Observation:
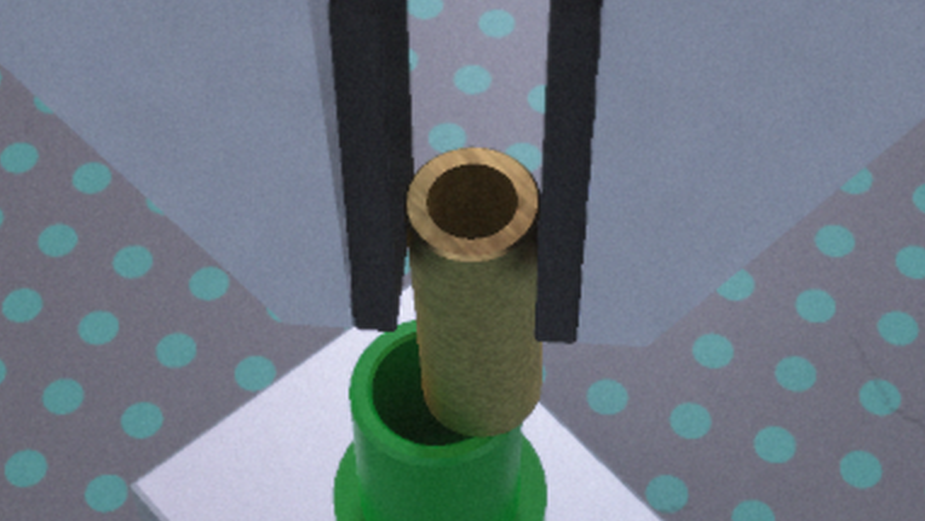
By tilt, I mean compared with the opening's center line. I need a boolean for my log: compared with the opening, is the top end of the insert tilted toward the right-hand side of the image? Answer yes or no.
no
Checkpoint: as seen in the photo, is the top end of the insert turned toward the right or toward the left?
left
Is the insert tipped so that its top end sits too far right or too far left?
left
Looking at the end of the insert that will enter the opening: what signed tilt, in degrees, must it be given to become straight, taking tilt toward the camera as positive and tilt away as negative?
2°
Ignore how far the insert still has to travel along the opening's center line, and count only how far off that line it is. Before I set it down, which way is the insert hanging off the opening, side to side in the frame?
Right
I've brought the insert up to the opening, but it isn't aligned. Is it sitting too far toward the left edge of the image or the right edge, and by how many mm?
The right edge, 3.1 mm
